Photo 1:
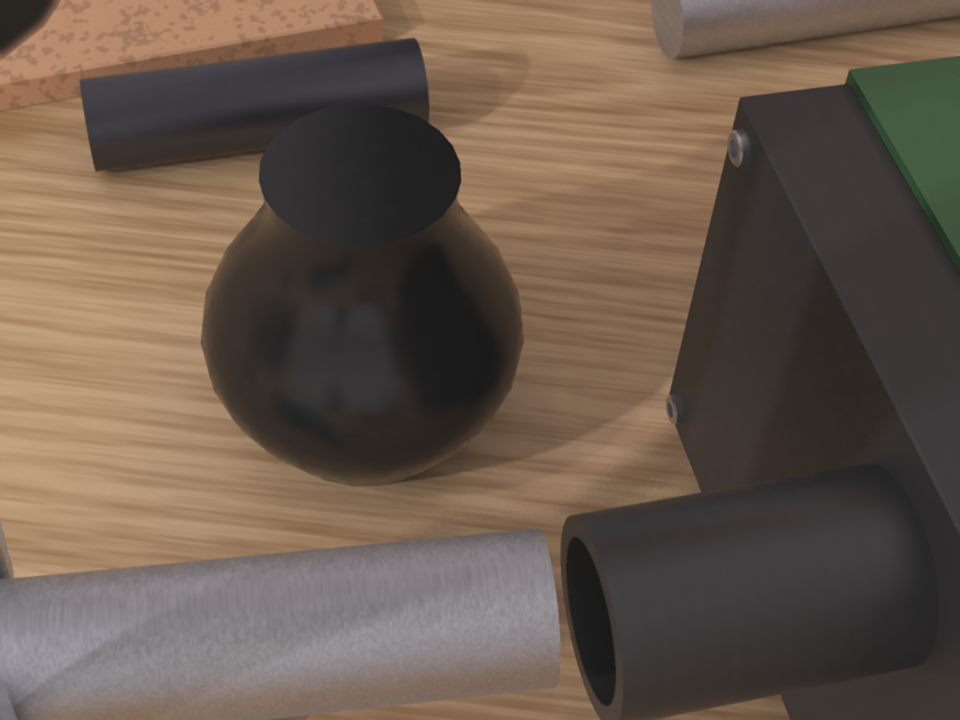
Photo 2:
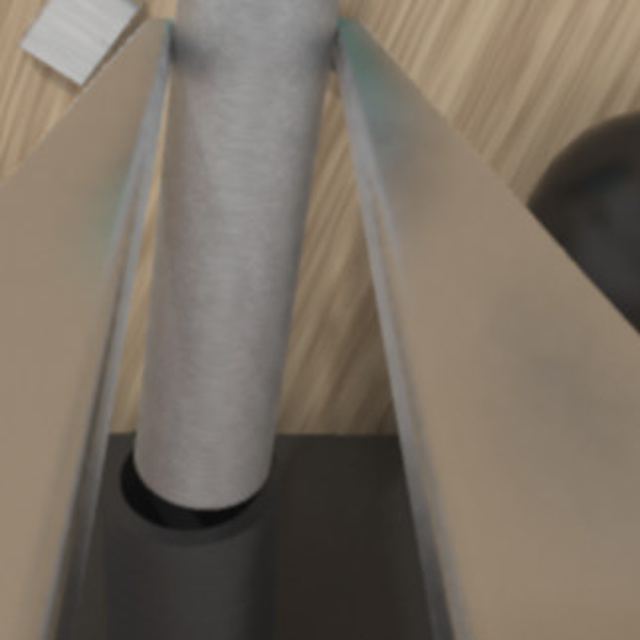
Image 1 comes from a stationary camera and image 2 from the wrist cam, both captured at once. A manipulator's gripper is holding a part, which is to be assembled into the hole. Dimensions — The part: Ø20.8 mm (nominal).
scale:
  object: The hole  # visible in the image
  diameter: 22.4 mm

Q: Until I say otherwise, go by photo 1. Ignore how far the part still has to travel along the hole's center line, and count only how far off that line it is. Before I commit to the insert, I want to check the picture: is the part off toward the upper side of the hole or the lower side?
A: It's off toward the upper side in the picture.
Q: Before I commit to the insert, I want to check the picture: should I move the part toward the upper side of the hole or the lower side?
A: Move it toward the lower side in the picture.
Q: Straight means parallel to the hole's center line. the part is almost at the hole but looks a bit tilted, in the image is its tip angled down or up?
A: its tip is angled down.
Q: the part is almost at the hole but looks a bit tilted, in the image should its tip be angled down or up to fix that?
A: its tip should be angled up.
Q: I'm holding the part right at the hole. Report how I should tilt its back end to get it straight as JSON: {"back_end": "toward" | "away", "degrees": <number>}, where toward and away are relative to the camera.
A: {"back_end": "toward", "degrees": 2.5}
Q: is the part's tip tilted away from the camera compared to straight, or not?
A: no
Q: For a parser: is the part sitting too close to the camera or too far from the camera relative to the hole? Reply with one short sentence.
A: It is too close to the camera.
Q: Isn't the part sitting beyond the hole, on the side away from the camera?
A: No
